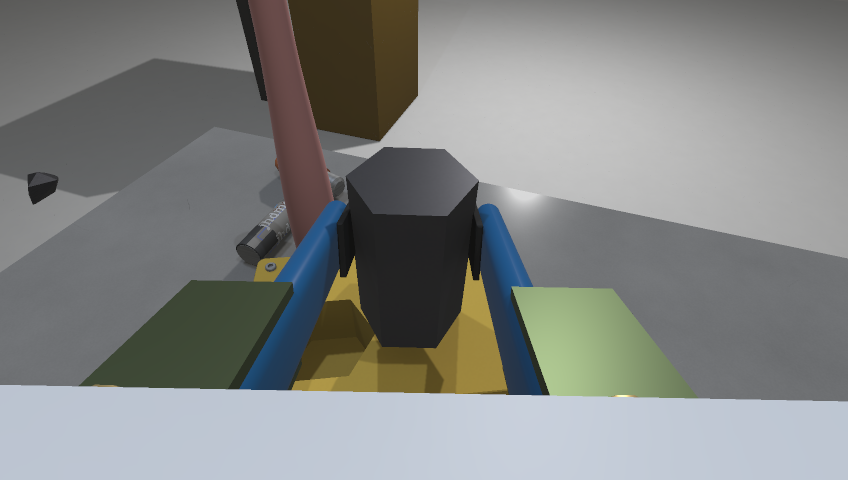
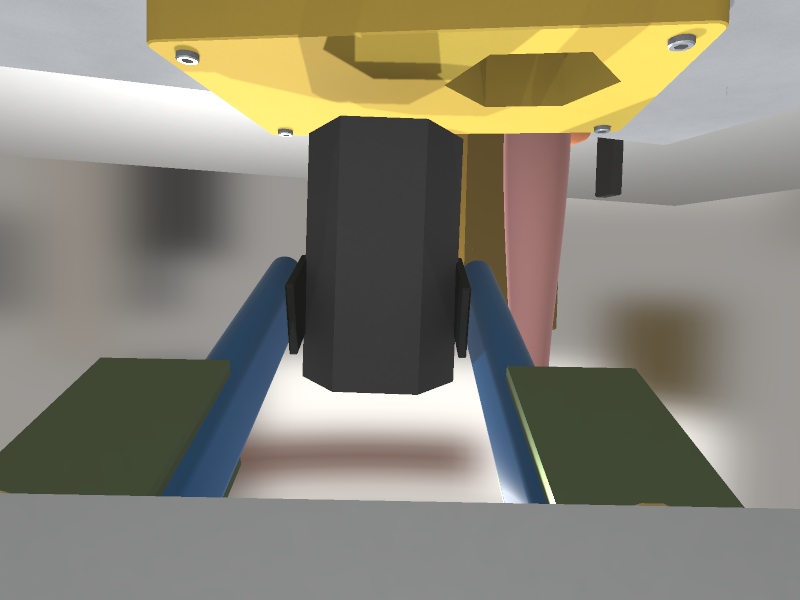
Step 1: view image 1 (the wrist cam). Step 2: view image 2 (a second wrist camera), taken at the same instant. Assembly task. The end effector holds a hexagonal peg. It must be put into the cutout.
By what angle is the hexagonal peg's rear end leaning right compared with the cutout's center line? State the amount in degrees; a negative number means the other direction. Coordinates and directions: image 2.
-1
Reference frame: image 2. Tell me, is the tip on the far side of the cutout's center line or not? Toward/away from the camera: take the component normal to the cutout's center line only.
Yes
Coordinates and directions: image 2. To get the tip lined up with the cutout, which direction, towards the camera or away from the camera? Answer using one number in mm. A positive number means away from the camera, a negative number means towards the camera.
-1
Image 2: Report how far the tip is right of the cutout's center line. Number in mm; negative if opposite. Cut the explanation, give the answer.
-28
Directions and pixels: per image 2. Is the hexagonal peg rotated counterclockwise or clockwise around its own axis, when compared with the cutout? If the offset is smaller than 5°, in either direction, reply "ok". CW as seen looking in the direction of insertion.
Clockwise
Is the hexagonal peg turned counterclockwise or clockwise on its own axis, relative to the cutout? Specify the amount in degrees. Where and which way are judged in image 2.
Clockwise, 7°
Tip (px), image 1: (410, 309)
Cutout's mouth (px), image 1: (323, 337)
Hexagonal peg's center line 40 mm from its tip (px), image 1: (412, 210)
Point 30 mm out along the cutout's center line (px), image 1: (307, 273)
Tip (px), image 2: (386, 136)
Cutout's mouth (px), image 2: (530, 83)
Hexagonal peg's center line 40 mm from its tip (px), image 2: (379, 331)
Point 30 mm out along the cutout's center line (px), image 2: (525, 237)
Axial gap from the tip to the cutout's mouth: 10 mm
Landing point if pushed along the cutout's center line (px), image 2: (387, 87)
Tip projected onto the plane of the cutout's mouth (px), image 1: (411, 328)
